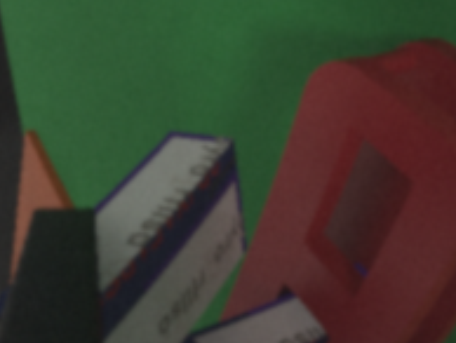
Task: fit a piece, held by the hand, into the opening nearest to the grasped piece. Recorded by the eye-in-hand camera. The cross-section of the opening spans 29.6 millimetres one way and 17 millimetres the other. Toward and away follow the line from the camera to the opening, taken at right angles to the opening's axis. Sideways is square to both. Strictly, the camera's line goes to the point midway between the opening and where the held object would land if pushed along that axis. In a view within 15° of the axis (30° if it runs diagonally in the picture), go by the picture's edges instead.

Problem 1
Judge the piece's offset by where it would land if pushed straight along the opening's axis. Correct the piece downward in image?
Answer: Yes

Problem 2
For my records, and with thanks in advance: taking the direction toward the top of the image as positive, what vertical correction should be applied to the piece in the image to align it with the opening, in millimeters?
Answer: -13 mm

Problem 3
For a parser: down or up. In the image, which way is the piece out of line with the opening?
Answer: up

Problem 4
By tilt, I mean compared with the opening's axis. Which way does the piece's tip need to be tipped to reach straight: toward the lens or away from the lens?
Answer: Toward the lens, by 19°.

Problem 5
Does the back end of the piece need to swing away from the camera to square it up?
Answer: Yes

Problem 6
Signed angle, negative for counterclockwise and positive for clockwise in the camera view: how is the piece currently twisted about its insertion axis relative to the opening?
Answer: -20°

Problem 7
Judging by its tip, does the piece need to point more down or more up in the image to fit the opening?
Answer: down

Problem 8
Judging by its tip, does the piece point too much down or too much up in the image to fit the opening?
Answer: up

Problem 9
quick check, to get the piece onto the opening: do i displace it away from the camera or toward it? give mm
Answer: toward the camera, 14 mm

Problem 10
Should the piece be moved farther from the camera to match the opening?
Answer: No
